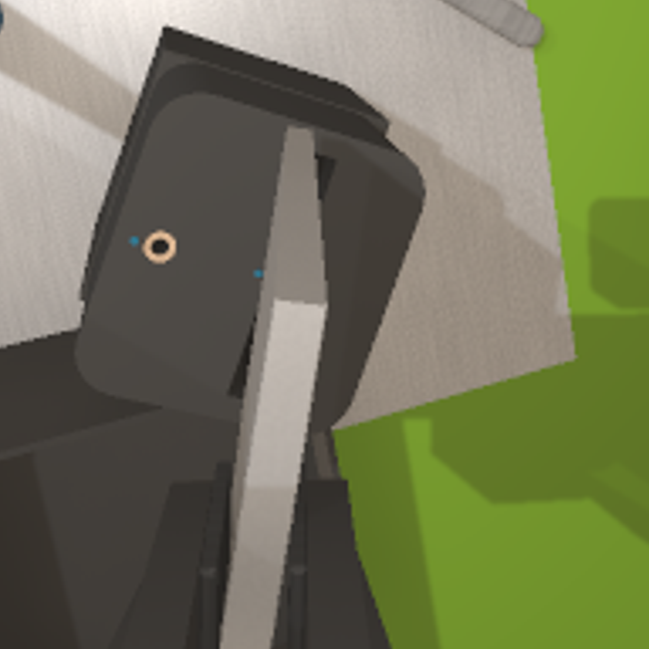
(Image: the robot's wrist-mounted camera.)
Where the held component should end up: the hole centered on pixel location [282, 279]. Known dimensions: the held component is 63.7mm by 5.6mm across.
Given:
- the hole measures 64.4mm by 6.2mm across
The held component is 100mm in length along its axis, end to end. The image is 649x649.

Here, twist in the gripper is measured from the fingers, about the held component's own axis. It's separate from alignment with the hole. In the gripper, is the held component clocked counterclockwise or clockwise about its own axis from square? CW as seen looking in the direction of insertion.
clockwise
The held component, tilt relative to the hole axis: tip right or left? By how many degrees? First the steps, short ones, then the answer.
Tip at (277, 267)
50 mm back along its center line: (270, 372)
If it were straight, that would be at (316, 381)
The difference has a component of 41.3 px left
At about 6.17 px/mm, that's 41.3 / 6.17 = 6.7 mm
Its tail end leans asin(6.7 / 50) = 8° that way, so its tip points right
Final answer: 8° right
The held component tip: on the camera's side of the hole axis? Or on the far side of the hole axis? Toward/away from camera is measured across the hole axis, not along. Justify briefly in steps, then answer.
Tip at (277, 267), hole at (282, 279)
Gap along the axis ≈ 19.3 mm
Pushed straight in, it lands at (267, 238)
Its miss has a component of 43.6 px towards the camera
Scale that way ≈ 3.85 px/mm
Offset = 43.6 / 3.85 = 11.3 mm
Final answer: camera's side
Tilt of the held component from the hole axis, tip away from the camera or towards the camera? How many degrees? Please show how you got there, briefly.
Tip at (277, 267)
50 mm back along its center line: (270, 372)
If it were straight, that would be at (316, 381)
The difference has a component of 23.4 px towards the camera
At about 5.54 px/mm, that's 23.4 / 5.54 = 4.2 mm
Its tail end leans asin(4.2 / 50) = 5° that way, so its tip points away from the camera
Final answer: 5° away
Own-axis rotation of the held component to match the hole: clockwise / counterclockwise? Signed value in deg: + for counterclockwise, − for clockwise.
-10
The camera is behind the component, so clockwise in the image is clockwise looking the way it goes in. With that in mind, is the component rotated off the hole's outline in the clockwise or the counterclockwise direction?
It's rotated off in the counterclockwise direction.
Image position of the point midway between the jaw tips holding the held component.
(260, 508)
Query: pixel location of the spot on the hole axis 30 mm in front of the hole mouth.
(301, 333)
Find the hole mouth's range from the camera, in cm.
22.1 cm
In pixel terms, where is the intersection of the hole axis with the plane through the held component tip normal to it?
(293, 312)
